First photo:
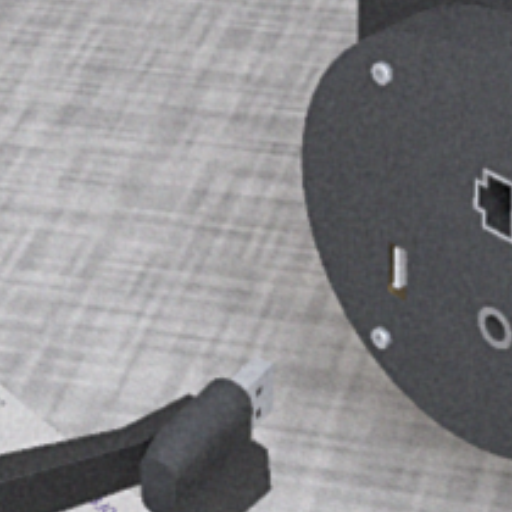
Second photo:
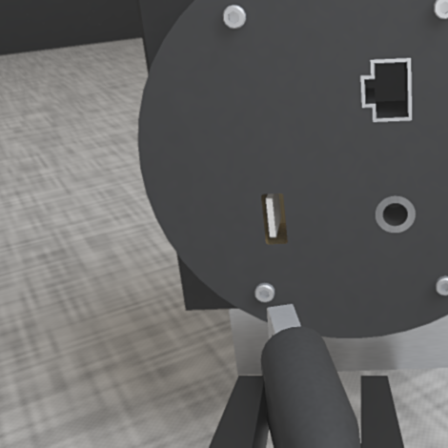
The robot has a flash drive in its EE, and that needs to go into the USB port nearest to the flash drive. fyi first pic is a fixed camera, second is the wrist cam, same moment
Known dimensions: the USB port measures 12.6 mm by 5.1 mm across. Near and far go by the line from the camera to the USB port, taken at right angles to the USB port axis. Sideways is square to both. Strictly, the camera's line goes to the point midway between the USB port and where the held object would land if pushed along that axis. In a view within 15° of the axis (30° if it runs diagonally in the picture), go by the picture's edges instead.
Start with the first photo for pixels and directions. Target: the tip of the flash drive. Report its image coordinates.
(264, 382)

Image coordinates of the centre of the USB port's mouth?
(397, 271)

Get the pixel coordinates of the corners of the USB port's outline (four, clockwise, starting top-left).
(388, 240), (406, 250), (405, 301), (388, 291)

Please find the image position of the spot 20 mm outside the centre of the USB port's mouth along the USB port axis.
(326, 309)

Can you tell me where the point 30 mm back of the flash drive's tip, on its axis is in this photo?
(180, 466)

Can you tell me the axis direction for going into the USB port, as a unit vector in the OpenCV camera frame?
[0.76, -0.36, 0.54]

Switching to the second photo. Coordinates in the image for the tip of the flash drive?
(281, 335)

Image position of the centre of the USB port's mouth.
(274, 219)

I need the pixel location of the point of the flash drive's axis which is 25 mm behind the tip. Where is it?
(311, 429)

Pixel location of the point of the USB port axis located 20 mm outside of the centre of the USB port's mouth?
(262, 259)

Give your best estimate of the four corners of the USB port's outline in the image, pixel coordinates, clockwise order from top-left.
(260, 194), (283, 193), (287, 243), (266, 244)

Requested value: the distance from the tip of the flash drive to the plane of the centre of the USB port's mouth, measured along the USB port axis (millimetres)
43 mm

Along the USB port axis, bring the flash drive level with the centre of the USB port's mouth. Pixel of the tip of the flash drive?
(302, 232)

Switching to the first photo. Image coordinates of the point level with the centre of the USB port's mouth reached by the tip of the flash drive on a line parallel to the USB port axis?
(417, 297)

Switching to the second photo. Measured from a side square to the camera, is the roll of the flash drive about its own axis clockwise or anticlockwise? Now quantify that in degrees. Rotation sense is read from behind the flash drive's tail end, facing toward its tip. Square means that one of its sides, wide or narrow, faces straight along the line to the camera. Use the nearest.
clockwise, 12 deg

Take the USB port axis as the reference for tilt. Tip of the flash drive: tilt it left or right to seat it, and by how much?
Right by 16°

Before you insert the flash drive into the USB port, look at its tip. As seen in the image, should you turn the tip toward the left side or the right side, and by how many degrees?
The right side, 16 degrees

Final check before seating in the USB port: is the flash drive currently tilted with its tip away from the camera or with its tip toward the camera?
It is tilted with its tip 5° away from the camera.

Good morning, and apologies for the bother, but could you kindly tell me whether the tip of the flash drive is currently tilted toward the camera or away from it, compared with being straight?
Away

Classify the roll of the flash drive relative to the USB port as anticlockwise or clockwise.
clockwise

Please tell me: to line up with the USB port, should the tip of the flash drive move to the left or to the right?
left

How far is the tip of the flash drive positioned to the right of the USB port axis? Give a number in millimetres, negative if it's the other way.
7

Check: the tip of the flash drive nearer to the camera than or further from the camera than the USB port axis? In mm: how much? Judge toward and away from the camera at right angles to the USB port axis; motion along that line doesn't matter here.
further, 2 mm

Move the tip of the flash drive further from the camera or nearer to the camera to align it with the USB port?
nearer

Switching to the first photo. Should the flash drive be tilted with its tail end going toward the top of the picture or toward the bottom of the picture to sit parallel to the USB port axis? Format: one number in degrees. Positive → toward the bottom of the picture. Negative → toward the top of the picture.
-12
